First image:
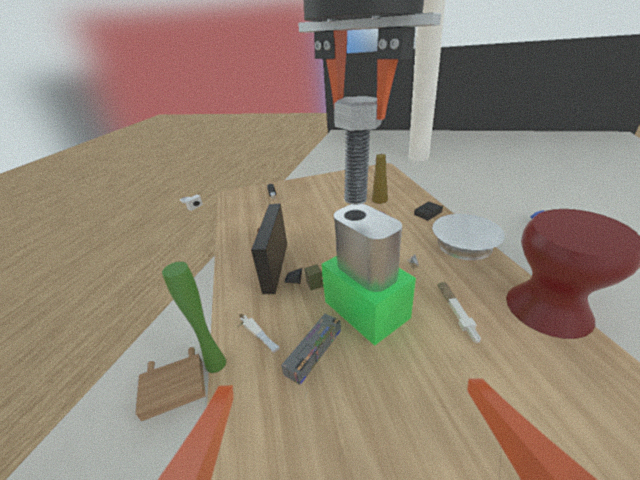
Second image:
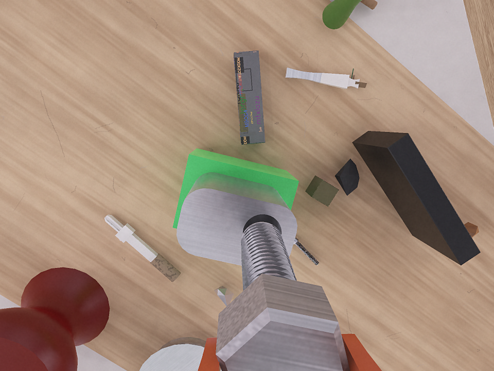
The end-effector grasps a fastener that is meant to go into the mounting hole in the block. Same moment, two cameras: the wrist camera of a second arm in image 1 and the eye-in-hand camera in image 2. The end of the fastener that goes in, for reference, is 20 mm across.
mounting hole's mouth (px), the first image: [355, 215]
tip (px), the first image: [355, 200]
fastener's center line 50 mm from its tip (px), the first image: [357, 141]
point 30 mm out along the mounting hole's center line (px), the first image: [354, 184]
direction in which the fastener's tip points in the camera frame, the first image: [0.03, 0.85, 0.52]
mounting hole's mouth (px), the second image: [262, 233]
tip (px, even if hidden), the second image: [261, 240]
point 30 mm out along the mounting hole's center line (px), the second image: [268, 255]
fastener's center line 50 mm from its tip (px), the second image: [272, 301]
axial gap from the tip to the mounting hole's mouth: 16.3 mm
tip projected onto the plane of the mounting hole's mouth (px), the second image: [258, 229]
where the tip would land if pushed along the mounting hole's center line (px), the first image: [355, 216]

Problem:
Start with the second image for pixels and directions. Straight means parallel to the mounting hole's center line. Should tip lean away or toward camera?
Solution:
away

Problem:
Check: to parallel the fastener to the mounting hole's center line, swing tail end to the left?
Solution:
no

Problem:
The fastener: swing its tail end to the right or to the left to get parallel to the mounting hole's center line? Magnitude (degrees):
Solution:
right, 2°

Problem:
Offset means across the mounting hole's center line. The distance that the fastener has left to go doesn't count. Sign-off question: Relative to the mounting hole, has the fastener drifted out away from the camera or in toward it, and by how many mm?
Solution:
In toward the camera, 2.4 mm

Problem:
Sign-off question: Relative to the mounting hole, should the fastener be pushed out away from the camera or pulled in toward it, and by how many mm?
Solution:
Out away from the camera, 2.4 mm

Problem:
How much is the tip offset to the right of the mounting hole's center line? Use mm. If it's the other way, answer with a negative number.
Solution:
-1.4

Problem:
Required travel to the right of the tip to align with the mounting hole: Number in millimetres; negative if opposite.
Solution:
+1.4

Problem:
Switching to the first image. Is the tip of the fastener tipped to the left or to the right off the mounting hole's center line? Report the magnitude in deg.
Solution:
left, 3°

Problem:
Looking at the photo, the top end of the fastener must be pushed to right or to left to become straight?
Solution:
left

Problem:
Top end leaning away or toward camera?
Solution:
away
